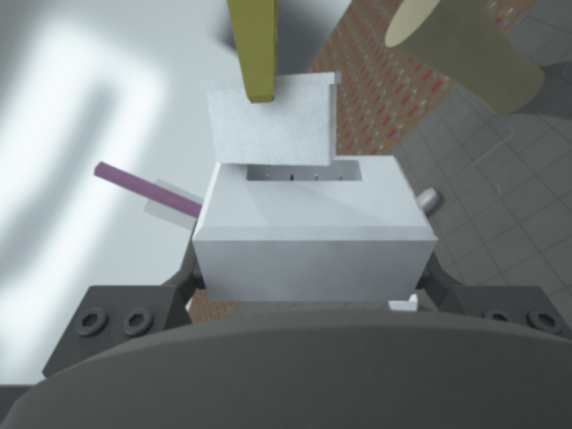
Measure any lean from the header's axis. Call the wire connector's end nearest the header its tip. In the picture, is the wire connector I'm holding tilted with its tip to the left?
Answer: No
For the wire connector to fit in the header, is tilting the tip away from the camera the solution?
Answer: Yes
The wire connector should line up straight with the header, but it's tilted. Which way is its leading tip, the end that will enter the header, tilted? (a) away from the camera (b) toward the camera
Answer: b
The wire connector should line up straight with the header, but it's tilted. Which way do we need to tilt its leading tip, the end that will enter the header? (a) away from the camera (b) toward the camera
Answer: a
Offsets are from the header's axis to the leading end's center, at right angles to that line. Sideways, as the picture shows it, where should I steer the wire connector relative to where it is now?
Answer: Further right
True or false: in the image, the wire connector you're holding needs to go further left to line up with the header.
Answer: False
